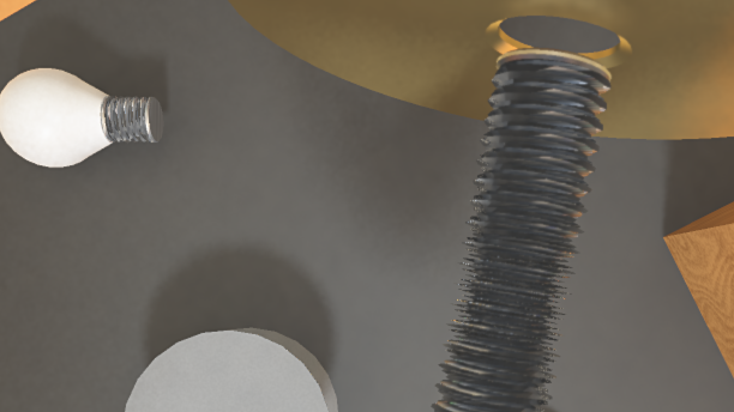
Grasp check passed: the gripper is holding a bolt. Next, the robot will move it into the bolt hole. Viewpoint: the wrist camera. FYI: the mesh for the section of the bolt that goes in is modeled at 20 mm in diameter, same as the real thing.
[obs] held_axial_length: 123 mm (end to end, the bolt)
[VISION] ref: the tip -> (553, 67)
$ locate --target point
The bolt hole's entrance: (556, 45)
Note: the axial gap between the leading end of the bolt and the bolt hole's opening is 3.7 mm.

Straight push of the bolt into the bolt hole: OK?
Yes. It's lined up and straight, so guide it straight in.
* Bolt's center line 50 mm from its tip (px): (499, 359)
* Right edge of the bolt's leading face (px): (607, 75)
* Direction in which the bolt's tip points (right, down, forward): [0.18, -0.98, 0.00]
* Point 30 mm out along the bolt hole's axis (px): (525, 220)
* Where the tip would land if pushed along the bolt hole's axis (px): (557, 45)
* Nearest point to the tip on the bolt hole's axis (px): (552, 67)
